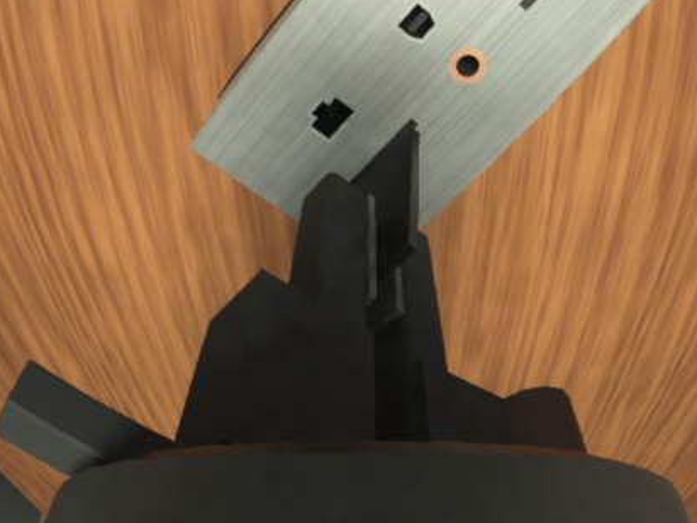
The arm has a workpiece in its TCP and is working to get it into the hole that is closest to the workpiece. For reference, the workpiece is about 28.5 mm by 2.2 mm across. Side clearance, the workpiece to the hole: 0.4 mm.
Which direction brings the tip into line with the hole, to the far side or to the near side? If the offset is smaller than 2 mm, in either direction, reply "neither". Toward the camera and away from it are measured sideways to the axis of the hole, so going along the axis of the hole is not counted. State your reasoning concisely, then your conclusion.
Tip at (382, 164), hole at (382, 155)
Gap along the axis ≈ 10.1 mm
Pushed straight in, it lands at (381, 147)
Its miss has a component of 8.0 px to the near side
Scale that way ≈ 2.94 px/mm
Offset = 8.0 / 2.94 = 2.7 mm
Answer: Far side

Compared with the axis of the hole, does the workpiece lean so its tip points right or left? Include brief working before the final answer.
Tip at (382, 164)
20 mm back along its center line: (376, 200)
If it were straight, that would be at (384, 205)
The difference has a component of 7.4 px left
At about 4.06 px/mm, that's 7.4 / 4.06 = 1.8 mm
Its back end leans asin(1.8 / 20) = 5° that way, so its tip points right
Answer: Right

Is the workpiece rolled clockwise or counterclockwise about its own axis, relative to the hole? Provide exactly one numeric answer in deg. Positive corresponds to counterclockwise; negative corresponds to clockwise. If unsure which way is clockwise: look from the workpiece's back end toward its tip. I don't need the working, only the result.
0

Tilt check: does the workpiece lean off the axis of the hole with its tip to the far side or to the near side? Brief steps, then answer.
If it were straight, the workpiece would be seen about 30° from end-on
It's seen about 27° from end-on
Its back end leans 30 - 27 = 3° to the near side, so its tip points to the far side
Answer: Far side

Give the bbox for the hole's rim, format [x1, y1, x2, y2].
[347, 118, 418, 189]

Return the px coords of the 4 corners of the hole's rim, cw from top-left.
(411, 118), (418, 124), (354, 189), (347, 184)
